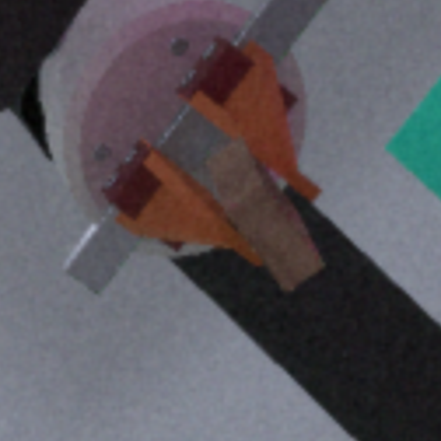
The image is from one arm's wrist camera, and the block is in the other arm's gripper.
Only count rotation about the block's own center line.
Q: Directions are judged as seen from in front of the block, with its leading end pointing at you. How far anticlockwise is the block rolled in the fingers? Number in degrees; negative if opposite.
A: -13
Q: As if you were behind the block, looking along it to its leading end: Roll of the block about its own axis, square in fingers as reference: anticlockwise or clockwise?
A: Anticlockwise
